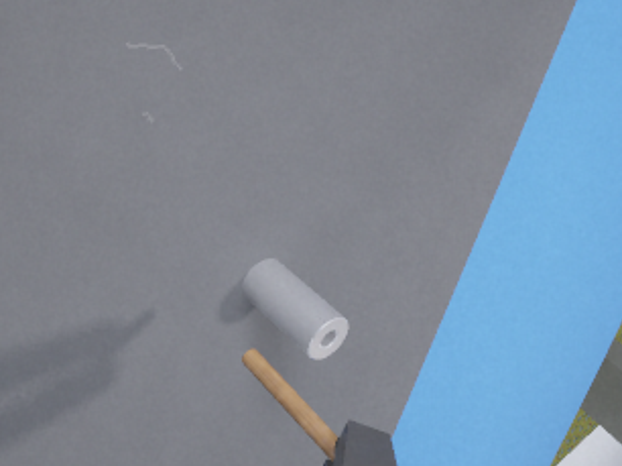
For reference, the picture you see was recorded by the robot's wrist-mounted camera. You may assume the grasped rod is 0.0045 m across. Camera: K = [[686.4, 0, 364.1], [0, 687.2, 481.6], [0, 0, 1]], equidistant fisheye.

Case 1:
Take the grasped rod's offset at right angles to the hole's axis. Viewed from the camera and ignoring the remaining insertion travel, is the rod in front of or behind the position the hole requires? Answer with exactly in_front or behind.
in_front
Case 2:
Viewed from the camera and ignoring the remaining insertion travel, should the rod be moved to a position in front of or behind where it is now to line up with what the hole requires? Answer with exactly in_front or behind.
behind
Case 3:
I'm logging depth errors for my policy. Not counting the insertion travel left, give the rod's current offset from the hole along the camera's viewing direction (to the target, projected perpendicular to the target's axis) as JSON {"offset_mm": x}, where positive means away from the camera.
{"offset_mm": -25.4}
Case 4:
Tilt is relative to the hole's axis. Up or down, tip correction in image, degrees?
Down 2°
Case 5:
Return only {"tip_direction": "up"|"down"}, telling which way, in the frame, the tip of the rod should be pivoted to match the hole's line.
{"tip_direction": "down"}
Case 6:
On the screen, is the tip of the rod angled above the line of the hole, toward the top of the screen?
Yes
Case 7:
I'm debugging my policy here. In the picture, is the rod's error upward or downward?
Downward
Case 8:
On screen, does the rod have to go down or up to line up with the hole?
Up
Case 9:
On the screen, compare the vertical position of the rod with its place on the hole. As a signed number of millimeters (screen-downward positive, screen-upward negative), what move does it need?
-16.9 mm
